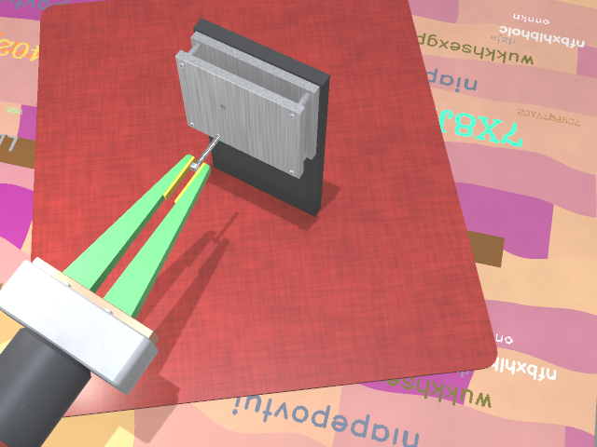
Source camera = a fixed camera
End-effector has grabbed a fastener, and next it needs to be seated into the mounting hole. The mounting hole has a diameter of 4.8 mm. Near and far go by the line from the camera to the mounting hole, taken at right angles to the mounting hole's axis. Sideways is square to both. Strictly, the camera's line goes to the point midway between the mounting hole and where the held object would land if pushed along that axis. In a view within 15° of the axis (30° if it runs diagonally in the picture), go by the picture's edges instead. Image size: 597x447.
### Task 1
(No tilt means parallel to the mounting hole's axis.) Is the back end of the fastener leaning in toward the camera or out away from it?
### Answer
away

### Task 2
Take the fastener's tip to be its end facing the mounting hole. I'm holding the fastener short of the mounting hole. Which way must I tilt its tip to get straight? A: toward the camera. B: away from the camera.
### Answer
B

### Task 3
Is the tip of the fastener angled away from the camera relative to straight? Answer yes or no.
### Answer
no

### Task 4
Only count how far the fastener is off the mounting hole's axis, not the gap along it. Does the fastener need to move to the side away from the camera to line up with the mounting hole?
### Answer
No

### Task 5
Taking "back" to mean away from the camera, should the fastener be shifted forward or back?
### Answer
forward

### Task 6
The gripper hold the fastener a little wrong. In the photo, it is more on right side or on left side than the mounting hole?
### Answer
Right side

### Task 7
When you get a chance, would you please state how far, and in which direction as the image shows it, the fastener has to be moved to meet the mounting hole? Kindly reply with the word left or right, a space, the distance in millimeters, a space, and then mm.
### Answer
left 10.1 mm

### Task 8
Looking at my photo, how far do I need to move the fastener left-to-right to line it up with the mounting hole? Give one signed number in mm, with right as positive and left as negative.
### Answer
-10.1 mm
